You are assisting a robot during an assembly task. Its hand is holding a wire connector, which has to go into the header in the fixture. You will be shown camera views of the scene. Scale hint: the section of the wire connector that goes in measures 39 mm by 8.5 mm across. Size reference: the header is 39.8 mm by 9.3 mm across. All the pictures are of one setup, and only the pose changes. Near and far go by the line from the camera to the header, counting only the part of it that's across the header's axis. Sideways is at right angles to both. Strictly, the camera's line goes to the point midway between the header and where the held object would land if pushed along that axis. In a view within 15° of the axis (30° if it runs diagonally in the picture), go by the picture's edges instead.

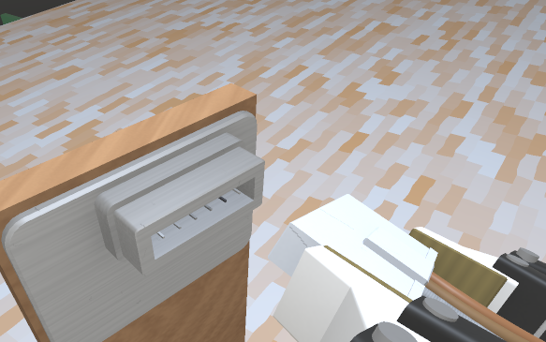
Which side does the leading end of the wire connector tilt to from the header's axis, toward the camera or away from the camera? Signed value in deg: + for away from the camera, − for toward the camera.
-16.0
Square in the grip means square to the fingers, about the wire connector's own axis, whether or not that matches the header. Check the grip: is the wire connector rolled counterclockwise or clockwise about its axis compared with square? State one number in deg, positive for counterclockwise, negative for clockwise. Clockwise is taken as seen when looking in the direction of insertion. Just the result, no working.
-1.1
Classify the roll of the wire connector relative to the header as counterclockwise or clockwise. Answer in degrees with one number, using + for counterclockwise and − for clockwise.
-27.3
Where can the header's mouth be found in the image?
[207, 216]

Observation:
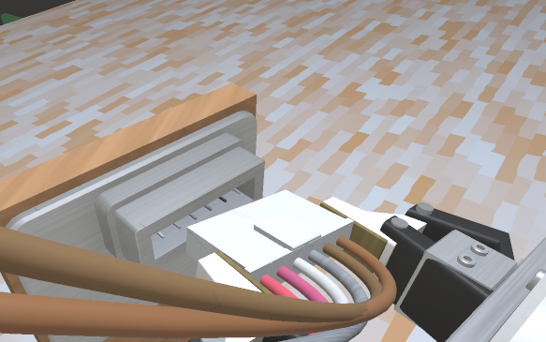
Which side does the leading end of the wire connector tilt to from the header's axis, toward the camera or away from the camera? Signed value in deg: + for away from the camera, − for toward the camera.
4.8
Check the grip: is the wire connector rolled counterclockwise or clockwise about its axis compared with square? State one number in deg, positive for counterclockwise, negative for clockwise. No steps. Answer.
-0.1
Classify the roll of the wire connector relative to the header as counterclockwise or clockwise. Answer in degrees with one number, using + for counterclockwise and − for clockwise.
-10.6
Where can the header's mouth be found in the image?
[207, 216]

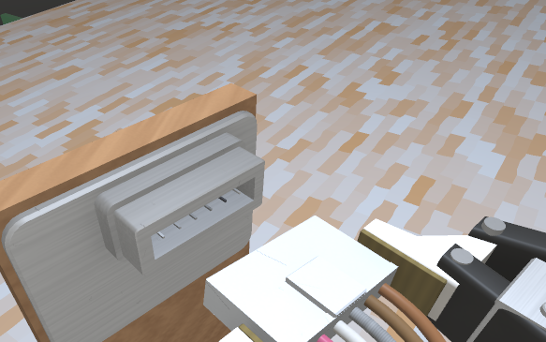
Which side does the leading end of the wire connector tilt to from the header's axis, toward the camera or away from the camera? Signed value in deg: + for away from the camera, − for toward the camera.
-2.0
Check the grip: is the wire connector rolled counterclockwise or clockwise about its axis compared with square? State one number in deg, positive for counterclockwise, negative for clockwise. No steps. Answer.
-7.9
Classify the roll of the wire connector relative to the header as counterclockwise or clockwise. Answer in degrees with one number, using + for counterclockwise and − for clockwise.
-6.5
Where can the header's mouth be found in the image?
[207, 216]

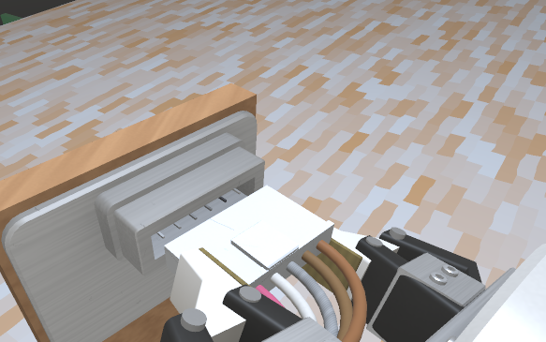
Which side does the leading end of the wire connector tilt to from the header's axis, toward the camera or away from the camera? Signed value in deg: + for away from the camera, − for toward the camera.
-0.3
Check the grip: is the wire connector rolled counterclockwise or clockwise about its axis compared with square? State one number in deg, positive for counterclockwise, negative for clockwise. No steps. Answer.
19.6
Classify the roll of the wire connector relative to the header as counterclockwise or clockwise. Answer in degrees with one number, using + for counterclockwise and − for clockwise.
0.0
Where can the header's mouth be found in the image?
[207, 216]

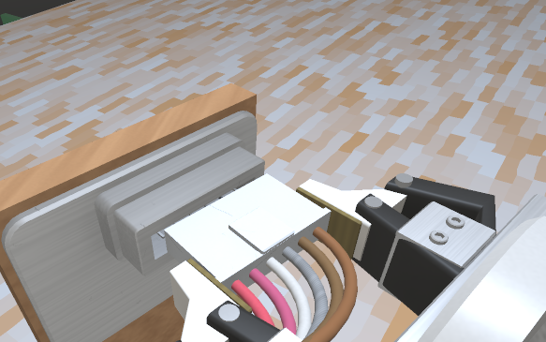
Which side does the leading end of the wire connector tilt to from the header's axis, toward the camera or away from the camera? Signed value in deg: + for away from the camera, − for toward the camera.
1.0
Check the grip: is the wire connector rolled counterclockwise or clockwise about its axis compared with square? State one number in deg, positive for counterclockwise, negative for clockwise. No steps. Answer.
0.0
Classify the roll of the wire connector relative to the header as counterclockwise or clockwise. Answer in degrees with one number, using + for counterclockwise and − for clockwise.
0.7
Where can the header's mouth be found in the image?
[207, 216]

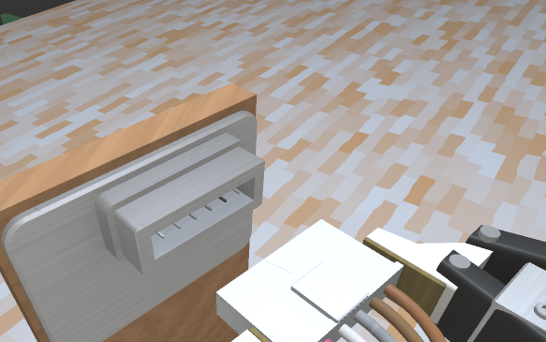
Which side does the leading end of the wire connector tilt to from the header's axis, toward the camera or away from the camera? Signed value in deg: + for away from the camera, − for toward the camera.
0.0
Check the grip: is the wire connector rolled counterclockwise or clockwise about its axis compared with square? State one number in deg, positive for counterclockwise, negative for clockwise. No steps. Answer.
0.0
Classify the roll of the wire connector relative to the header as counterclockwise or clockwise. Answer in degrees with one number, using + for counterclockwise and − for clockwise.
0.0
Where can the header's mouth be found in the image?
[207, 216]

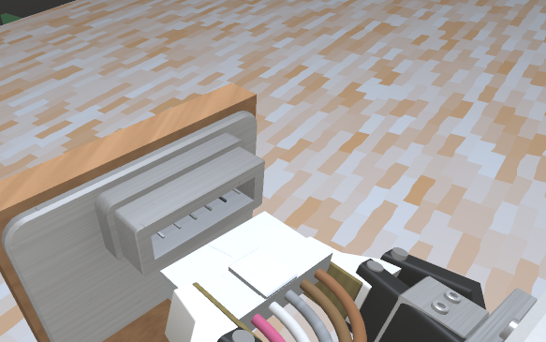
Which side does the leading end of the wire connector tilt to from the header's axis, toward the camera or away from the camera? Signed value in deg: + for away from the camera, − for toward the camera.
0.0
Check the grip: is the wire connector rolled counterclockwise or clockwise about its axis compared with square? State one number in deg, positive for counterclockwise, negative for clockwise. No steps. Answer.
14.4
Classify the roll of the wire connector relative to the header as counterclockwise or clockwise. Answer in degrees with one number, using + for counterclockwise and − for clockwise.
-2.9
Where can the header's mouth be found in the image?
[207, 216]

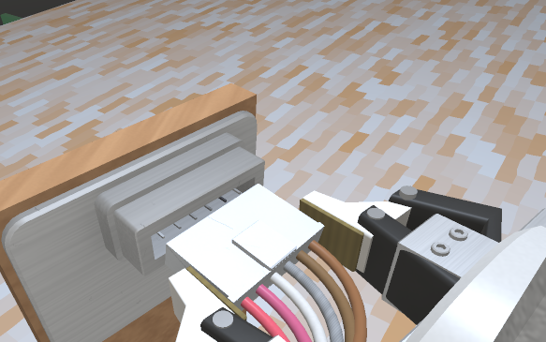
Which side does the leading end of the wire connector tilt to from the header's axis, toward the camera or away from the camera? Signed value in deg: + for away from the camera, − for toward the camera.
-9.7
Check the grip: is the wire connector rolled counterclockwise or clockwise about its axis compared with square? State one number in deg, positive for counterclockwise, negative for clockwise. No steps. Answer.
-4.2
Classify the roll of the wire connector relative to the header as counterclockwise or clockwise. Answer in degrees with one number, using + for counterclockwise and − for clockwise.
-3.5
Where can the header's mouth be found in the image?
[207, 216]
